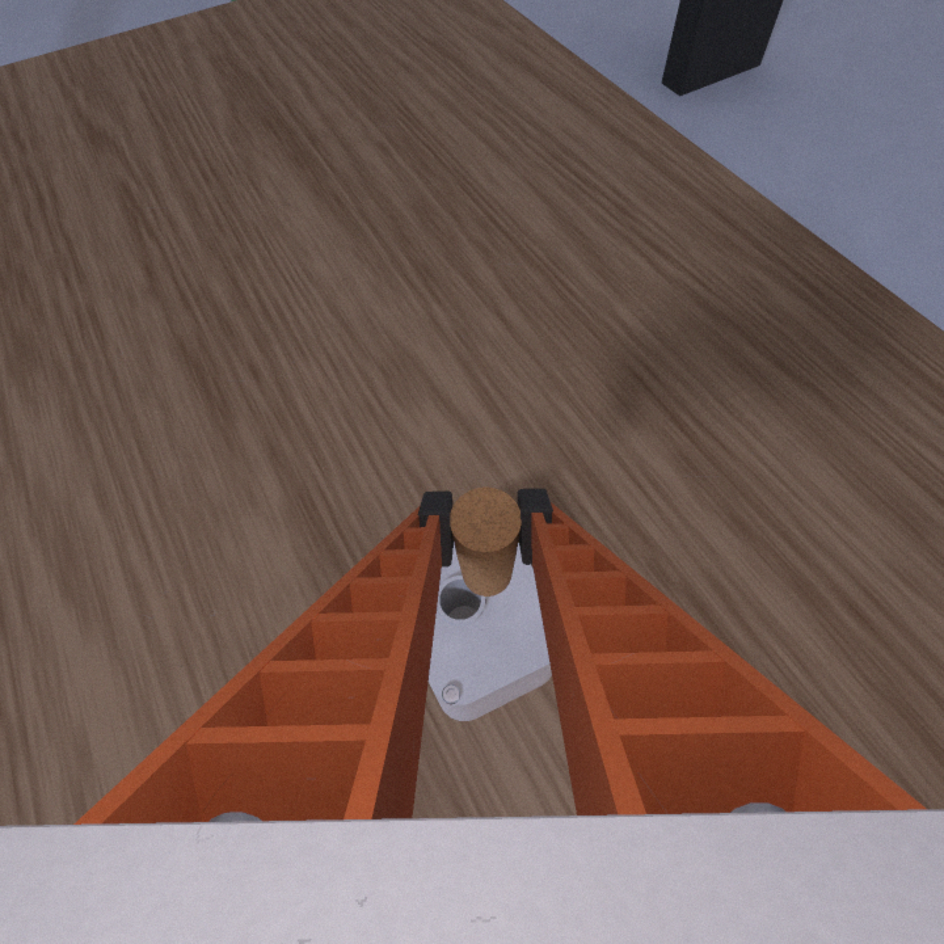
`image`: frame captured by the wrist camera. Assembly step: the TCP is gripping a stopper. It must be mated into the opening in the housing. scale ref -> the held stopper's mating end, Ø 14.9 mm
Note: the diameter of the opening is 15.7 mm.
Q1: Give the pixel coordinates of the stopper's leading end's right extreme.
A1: (511, 570)

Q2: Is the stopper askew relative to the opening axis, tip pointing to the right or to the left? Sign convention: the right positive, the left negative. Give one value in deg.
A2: 0

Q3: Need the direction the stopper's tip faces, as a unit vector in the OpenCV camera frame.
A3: [0.03, 0.50, 0.87]

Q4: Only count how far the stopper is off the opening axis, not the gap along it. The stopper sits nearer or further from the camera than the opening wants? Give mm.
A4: Nearer, 14.8 mm.

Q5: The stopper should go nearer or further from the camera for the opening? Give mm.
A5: Further, 14.8 mm.

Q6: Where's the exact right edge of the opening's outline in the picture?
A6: (481, 597)

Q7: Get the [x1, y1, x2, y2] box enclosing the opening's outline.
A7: [439, 579, 481, 619]

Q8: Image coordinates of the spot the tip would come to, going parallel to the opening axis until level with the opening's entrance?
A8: (488, 635)

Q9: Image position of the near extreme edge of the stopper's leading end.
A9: (489, 596)

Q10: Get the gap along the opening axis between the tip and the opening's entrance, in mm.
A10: 65.7 mm

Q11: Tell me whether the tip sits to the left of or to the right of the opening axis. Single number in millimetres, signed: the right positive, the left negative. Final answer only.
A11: 9.2

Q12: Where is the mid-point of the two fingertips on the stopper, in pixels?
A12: (485, 514)

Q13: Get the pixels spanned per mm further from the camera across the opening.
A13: 2.6

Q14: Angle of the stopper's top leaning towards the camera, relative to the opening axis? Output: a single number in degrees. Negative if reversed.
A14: 0

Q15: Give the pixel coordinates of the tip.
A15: (487, 572)
